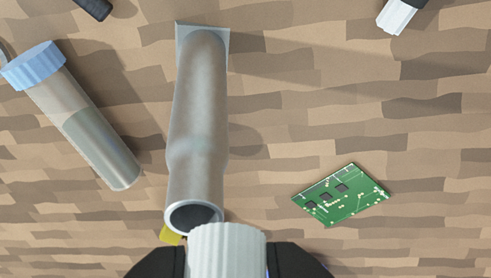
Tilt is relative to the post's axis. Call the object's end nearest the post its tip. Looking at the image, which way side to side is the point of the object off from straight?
Right
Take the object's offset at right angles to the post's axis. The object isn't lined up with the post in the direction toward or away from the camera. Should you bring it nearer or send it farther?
Nearer
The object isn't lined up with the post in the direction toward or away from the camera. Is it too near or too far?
Too far
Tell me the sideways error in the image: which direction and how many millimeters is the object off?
Right, 11 mm
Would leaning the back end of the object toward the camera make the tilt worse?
No
